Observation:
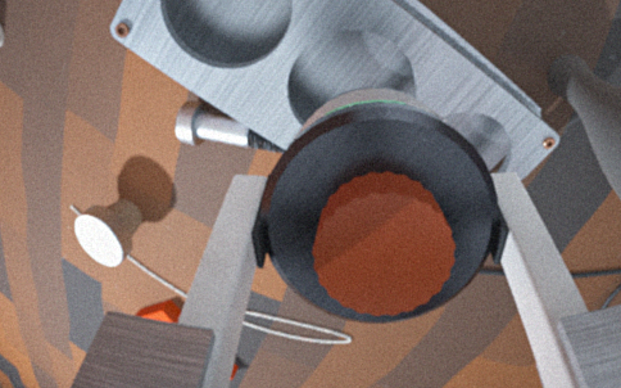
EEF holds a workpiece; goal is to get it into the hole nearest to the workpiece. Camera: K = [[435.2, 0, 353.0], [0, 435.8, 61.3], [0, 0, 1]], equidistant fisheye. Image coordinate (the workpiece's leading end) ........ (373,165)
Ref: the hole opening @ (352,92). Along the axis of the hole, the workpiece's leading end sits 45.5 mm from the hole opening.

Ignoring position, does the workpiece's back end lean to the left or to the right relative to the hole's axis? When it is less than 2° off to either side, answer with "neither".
neither

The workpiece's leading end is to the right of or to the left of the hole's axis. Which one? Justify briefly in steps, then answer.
Leading end at (373,165), hole at (352,92)
Gap along the axis ≈ 45.5 mm
Pushed straight in, it lands at (363,95)
Its miss has a component of 11.2 px to the right
Scale that way ≈ 2.58 px/mm
Offset = 11.2 / 2.58 = 4.3 mm
So: right

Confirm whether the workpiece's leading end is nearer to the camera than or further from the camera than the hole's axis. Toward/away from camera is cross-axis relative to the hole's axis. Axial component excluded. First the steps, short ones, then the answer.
Leading end at (373,165), hole at (352,92)
Gap along the axis ≈ 45.5 mm
Pushed straight in, it lands at (363,95)
Its miss has a component of 4.7 px further from the camera
Scale that way ≈ 2.29 px/mm
Offset = 4.7 / 2.29 = 2.1 mm
So: further

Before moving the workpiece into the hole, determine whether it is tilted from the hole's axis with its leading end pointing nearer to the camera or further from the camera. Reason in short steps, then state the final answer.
If it were straight, the workpiece would be seen about 37° from end-on
It's seen about 15° from end-on
Its back end leans 37 - 15 = 22° nearer to the camera, so its leading end points further from the camera
So: further

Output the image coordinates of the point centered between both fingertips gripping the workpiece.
(377,192)

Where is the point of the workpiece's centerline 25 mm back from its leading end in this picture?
(376,192)

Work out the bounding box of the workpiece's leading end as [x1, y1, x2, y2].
[301, 93, 445, 232]

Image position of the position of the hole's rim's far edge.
(358,145)

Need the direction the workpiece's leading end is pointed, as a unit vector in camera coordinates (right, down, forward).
[0.01, -0.02, 1.00]

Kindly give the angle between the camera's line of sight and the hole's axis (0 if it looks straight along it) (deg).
27

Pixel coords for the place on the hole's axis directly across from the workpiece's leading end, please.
(358,161)
